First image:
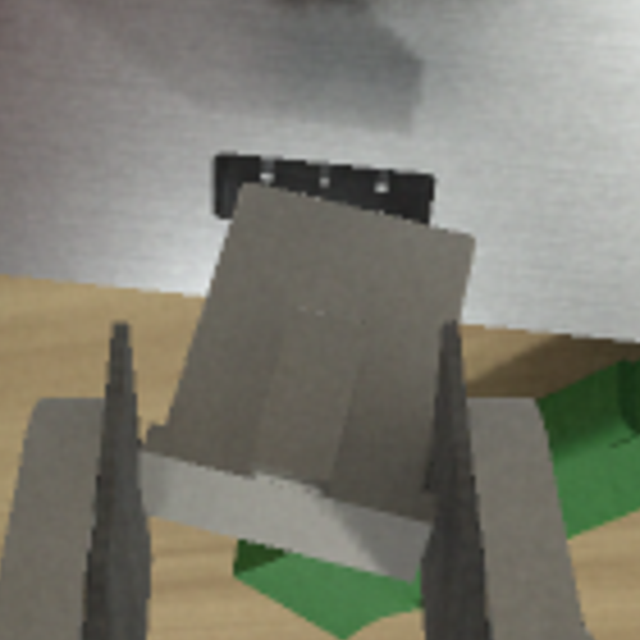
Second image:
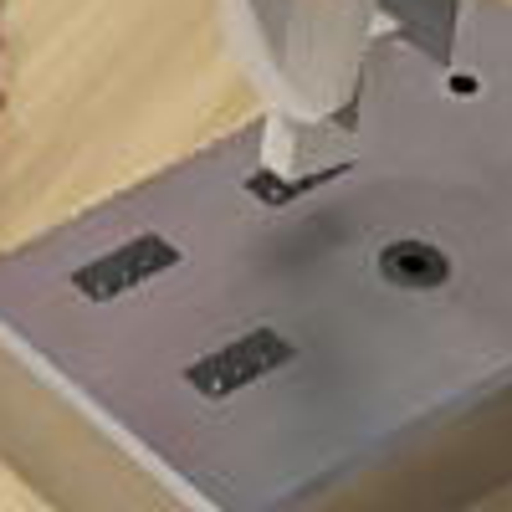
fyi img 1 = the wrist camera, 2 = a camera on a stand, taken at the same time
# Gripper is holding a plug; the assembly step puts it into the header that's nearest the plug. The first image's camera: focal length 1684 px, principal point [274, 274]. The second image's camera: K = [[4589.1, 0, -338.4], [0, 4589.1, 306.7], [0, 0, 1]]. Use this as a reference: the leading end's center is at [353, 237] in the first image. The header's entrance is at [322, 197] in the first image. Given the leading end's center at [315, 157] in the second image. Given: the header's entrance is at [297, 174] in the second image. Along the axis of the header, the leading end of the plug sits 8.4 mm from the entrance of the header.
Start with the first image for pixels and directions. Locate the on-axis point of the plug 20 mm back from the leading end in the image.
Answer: [286, 492]

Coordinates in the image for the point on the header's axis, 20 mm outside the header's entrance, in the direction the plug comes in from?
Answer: [292, 421]

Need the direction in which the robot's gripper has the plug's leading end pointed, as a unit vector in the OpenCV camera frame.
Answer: [0.23, -0.76, 0.60]

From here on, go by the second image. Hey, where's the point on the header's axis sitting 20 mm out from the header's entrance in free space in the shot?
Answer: [312, 68]

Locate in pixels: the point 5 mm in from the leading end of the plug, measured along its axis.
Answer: [321, 128]

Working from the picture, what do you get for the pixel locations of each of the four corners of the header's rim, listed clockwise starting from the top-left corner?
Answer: [240, 183], [322, 139], [355, 165], [273, 209]

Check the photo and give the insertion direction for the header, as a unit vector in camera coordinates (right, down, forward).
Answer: [-0.01, 0.72, 0.69]

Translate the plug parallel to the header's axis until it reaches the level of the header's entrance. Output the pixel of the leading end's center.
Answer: [309, 201]

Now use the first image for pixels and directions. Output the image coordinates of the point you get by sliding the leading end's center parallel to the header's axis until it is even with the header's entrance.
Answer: [363, 147]

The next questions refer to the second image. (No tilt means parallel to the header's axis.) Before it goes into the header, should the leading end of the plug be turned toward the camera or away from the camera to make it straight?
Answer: away

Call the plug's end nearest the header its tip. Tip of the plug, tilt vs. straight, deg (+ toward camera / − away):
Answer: 6.8°

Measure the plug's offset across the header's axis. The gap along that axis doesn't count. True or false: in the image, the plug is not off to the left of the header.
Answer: True

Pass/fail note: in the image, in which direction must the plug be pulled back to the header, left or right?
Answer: Left

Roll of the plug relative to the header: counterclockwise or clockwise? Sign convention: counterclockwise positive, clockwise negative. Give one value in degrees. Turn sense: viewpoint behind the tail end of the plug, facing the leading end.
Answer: -4.6

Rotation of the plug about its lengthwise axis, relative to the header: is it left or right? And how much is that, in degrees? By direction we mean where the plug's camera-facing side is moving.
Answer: Left, 4.6°

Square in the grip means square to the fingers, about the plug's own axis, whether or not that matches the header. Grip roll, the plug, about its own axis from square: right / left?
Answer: Left

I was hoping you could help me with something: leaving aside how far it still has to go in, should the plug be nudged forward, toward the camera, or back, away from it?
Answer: back

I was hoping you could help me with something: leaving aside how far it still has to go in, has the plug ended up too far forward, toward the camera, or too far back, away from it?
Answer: forward

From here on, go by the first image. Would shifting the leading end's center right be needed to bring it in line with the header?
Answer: No

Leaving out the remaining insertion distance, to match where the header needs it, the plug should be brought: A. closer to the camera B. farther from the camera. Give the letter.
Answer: B

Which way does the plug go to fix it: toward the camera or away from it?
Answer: Away from the camera, 5 mm.
